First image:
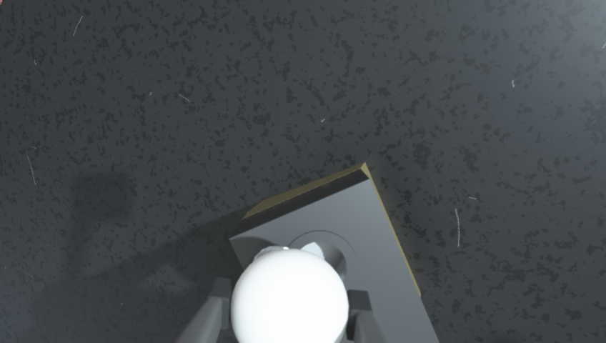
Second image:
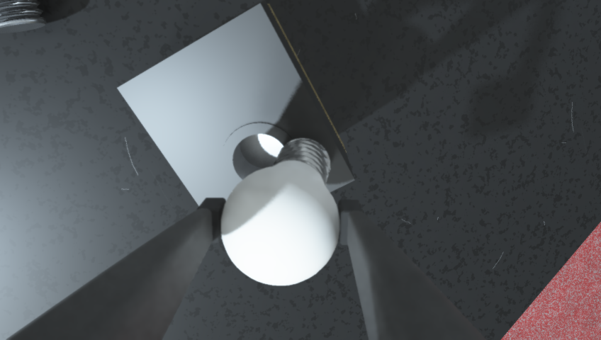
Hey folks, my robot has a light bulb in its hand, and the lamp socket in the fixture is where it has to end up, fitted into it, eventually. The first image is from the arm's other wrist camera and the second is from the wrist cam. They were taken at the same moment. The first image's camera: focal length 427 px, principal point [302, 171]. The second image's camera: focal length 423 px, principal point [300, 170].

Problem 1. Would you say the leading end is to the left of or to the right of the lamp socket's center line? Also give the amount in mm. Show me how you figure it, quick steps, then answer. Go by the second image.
Leading end at [304, 161], lamp socket at [260, 160]
Gap along the axis ≈ 4.7 mm
Pushed straight in, it lands at [304, 158]
Its miss has a component of 43.4 px right
Scale that way ≈ 2.04 px/mm
Offset = 43.4 / 2.04 = 21.3 mm
Answer: Right, 21.3 mm
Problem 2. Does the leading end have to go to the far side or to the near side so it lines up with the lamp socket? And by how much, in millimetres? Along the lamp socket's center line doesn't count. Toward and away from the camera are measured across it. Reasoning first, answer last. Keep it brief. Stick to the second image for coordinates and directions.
The second image: leading end at [304, 161], lamp socket at [260, 160]
The first image: leading end at [276, 270], lamp socket at [319, 267]
Let g be the gap along the axis, d the offset away from the second image's camera, and s the offset to the right in the second image
s ≈ 21.3 mm
In the second image it looks -5.1 mm out along the axis: 0.35 g + 0.93 d - 0.14 s = -5.1
In the first image it looks 0.4 mm out along the axis: 0.34 g - 0.91 d - 0.23 s = 0.4
Solving: g = 4.7 mm, d = -4.1 mm
Answer: Far side, 4.1 mm
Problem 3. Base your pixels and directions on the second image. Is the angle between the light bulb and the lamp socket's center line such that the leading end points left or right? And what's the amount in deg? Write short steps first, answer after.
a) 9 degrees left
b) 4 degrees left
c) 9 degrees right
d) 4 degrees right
Leading end at [304, 161]
50 mm back along its center line: [282, 218]
If it were straight, that would be at [305, 207]
The difference has a component of 21.0 px left
At about 2.68 px/mm, that's 21.0 / 2.68 = 7.8 mm
Its back end leans asin(7.8 / 50) = 9° that way, so its leading end points right
Answer: c
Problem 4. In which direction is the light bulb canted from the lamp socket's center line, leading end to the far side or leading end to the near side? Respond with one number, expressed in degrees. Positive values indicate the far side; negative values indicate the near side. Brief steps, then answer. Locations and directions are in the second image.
Leading end at [304, 161]
50 mm back along its center line: [282, 218]
If it were straight, that would be at [305, 207]
The difference has a component of 15.6 px to the far side
At about 2.41 px/mm, that's 15.6 / 2.41 = 6.5 mm
Its back end leans asin(6.5 / 50) = 7° that way, so its leading end points to the near side
Answer: -7
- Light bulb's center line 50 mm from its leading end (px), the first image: [288, 304]
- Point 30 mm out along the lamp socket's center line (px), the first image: [320, 292]
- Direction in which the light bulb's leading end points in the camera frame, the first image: [-0.16, -0.03, 0.99]
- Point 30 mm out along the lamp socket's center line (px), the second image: [254, 184]
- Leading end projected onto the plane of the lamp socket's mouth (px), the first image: [277, 266]
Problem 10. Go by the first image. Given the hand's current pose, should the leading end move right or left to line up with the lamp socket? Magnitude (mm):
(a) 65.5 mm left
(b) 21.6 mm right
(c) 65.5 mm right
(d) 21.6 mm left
b
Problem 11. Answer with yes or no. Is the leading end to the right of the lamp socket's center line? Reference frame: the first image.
No
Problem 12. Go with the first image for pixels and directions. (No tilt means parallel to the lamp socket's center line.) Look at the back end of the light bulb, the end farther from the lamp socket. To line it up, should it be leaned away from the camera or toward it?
Away
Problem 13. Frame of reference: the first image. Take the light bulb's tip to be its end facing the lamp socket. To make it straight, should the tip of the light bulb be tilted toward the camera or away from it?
The tip should be tilted 7° toward the camera.
